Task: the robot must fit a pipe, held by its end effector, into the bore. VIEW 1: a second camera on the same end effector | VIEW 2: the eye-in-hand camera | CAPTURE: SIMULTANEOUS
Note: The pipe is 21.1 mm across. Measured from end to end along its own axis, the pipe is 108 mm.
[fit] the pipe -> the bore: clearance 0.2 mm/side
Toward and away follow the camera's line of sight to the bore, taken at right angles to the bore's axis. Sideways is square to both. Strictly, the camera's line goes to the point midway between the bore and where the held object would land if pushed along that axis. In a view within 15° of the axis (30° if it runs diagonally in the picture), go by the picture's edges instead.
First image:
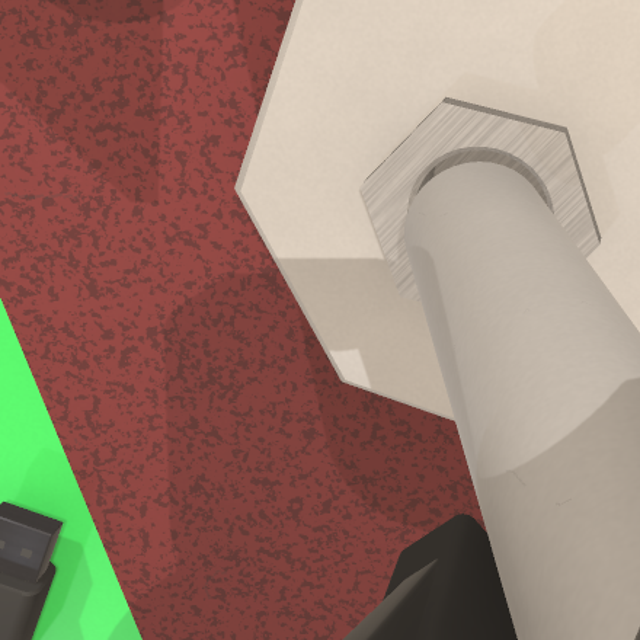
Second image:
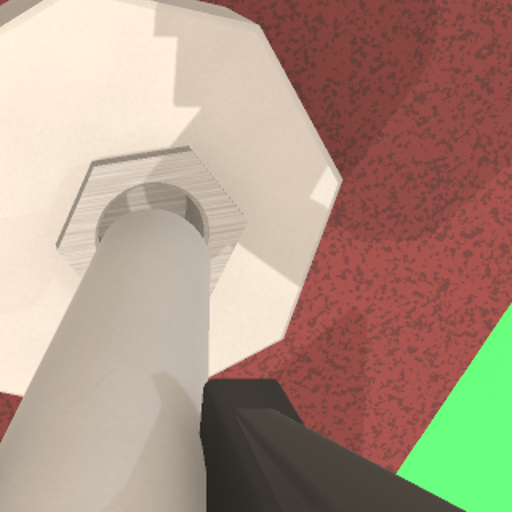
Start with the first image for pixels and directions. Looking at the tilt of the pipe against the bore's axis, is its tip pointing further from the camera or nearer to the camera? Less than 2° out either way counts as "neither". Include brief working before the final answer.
Tip at (476, 230)
50 mm back along its center line: (546, 371)
If it were straight, that would be at (397, 397)
The difference has a component of 70.4 px nearer to the camera
At about 8.46 px/mm, that's 70.4 / 8.46 = 8.3 mm
Its tail end leans asin(8.3 / 50) = 10° that way, so its tip points further from the camera
Answer: Further
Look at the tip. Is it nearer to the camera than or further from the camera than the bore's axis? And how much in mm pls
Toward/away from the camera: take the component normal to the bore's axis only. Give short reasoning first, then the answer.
The first image: tip at (476, 230), bore at (481, 216)
The second image: tip at (152, 262), bore at (152, 236)
Let g be the gap along the axis, d the offset away from the first image's camera, and s the offset to the right in the first image
s ≈ 0.3 mm
In the first image it looks 2.1 mm out along the axis: 0.38 g + 0.93 d = 2.1
In the second image it looks 4.5 mm out along the axis: 0.44 g - 0.01 d - 0.9 s = 4.5
Solving: g = 10.8 mm, d = -2.2 mm
Answer: Nearer, 2.2 mm
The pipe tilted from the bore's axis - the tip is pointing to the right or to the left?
Left
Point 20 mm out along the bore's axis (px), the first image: (457, 264)
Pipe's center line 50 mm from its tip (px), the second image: (128, 362)
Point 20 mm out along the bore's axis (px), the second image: (174, 280)
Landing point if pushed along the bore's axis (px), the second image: (142, 239)
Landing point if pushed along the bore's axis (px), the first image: (488, 205)
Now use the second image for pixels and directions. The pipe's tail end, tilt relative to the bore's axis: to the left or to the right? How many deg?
Left, 10°
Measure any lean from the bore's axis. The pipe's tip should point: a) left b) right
a
